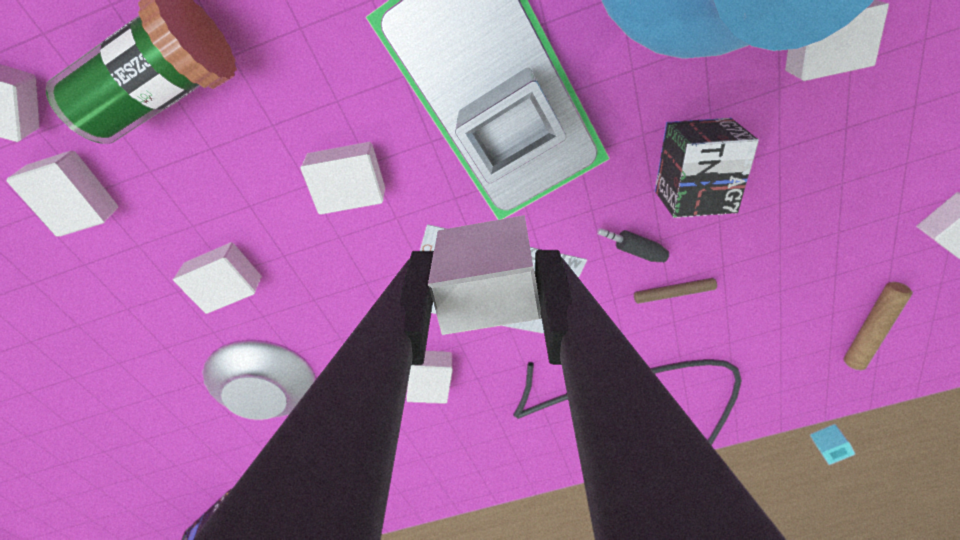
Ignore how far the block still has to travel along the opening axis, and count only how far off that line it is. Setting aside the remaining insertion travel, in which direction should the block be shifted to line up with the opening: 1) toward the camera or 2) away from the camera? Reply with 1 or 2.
1
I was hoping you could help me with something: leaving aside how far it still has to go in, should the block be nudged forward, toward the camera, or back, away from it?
forward
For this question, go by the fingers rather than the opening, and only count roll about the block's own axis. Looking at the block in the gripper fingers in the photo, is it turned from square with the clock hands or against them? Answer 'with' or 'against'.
against
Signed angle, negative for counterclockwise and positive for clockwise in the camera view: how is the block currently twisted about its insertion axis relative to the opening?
20.8°
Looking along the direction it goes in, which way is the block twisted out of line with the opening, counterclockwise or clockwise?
It's twisted 20.8° clockwise out of line.
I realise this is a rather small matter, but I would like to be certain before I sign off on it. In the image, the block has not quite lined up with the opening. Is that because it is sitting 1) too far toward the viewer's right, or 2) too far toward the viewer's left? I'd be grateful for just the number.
2
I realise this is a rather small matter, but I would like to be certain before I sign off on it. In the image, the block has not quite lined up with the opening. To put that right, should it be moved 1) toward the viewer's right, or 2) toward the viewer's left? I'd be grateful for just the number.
1
